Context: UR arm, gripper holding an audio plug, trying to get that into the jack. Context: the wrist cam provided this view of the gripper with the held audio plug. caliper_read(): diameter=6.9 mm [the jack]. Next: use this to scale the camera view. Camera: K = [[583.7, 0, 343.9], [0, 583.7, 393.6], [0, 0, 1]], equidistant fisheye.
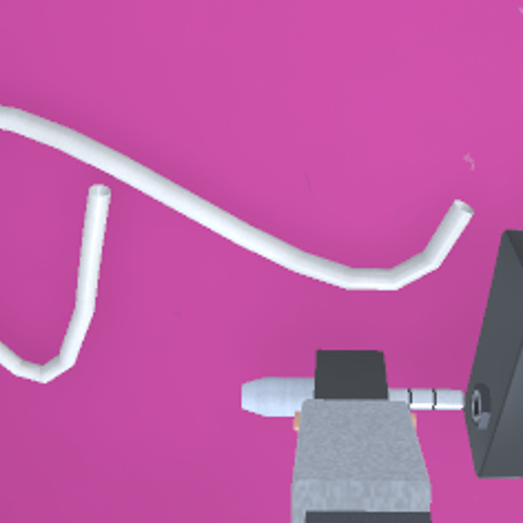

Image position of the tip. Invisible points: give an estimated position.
(463, 399)
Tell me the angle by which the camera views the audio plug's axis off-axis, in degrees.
77 deg
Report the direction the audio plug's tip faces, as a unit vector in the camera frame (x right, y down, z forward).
[1.00, 0.02, 0.02]
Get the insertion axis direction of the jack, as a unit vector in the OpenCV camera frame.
[1.00, 0.02, 0.02]
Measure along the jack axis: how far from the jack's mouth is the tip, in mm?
4 mm
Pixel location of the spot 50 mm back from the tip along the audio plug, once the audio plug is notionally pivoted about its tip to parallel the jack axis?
(300, 397)
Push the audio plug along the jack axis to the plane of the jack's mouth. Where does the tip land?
(475, 400)
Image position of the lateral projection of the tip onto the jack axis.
(463, 405)
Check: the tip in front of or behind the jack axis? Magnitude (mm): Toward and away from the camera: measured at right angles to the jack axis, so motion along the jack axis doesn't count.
Can't tell exactly from this view: probably between 5 mm in front and 7 mm behind. A closer look or another angle would help.
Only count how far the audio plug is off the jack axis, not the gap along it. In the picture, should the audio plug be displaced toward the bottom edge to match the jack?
Yes
